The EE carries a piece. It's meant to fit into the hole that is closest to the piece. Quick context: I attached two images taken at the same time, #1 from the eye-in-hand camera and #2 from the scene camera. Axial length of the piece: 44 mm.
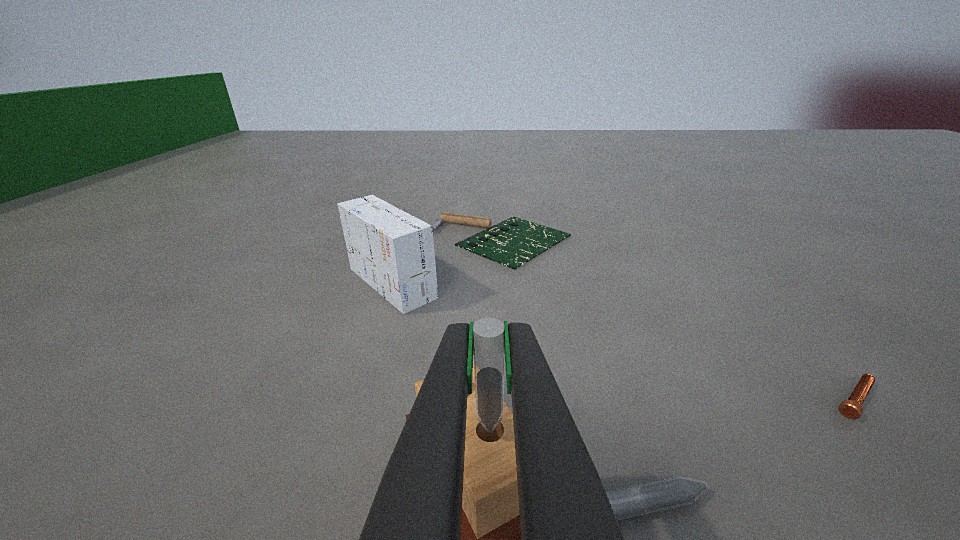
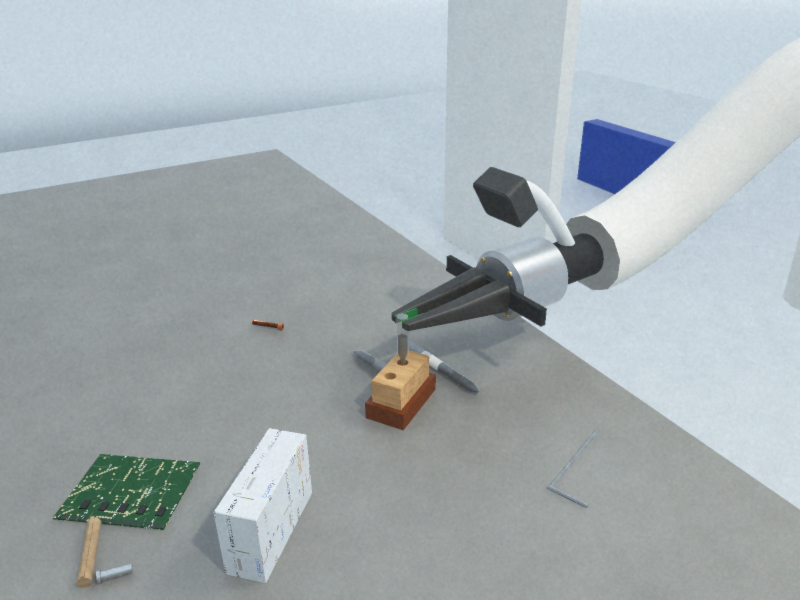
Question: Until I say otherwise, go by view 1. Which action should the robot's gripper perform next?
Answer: It's lined up and straight, so slide it straight in.
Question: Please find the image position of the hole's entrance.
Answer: (490, 429)
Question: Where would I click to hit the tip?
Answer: (489, 430)
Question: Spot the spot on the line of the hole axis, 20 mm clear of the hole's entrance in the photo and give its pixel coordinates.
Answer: (489, 387)
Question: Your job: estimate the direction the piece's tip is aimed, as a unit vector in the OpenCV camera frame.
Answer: [0.02, 0.87, 0.50]
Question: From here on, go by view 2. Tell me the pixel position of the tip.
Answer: (402, 362)
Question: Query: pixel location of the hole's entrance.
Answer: (402, 362)
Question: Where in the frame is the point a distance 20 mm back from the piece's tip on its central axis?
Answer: (402, 341)
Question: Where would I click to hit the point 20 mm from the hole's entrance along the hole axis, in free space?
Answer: (402, 342)
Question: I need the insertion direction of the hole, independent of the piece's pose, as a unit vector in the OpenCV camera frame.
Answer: [0.02, 0.88, 0.48]
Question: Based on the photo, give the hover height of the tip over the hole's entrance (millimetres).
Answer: 0.2
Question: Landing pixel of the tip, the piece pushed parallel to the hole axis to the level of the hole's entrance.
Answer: (402, 362)
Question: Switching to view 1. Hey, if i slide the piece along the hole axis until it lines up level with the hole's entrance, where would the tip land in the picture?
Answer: (489, 430)
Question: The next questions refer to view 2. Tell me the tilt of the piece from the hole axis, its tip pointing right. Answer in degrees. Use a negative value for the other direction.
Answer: 0
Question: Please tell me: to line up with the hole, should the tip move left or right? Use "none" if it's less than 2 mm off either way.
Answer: none
